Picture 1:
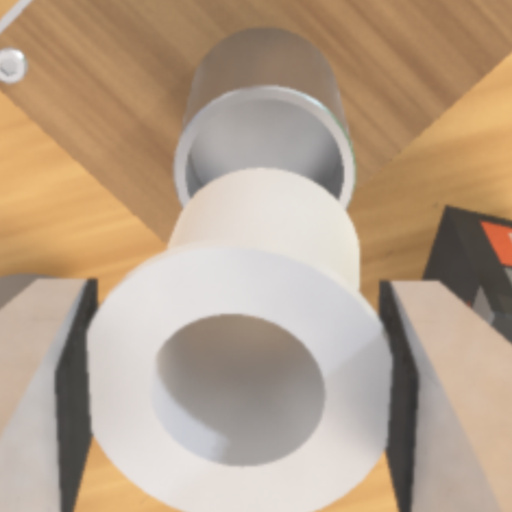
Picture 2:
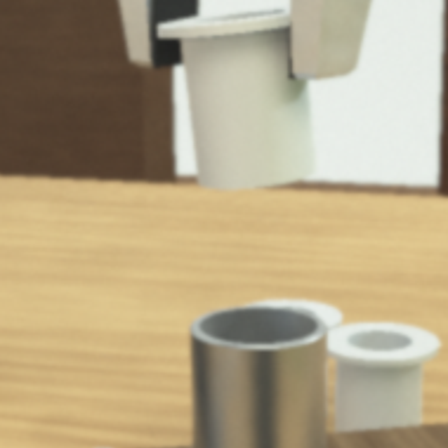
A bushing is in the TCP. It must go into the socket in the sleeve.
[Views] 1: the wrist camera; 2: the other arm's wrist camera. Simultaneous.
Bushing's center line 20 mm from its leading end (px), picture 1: (249, 332)
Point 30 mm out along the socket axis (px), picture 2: (257, 185)
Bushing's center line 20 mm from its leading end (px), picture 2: (246, 78)
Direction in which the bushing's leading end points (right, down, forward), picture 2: [0.12, 0.96, 0.24]
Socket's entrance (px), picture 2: (258, 325)
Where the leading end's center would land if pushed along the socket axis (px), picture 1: (264, 175)
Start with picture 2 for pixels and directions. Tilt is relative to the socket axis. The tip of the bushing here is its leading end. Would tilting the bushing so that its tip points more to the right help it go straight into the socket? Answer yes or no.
no
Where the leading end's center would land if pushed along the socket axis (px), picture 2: (258, 325)
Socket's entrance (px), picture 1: (264, 175)
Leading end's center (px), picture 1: (265, 256)
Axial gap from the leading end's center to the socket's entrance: 31.9 mm
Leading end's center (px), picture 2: (257, 176)
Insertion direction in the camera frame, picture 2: [0.02, 0.97, 0.25]
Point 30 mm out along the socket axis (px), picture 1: (264, 250)
